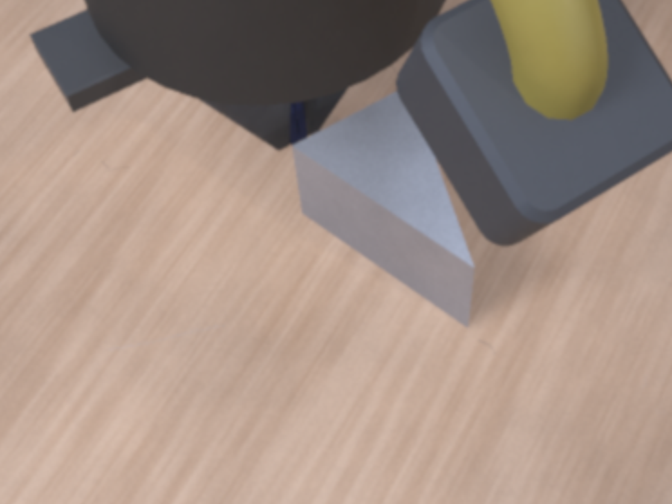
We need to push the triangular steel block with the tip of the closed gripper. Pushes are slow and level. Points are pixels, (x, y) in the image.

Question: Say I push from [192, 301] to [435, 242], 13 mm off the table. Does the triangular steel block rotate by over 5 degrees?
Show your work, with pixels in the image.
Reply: In the image, it goes mostly right.
The center of mass is at [390, 197].
The push's line passes below the center of mass.
Pushing right, below the center of mass, turns it counterclockwise.
Answer: Yes.
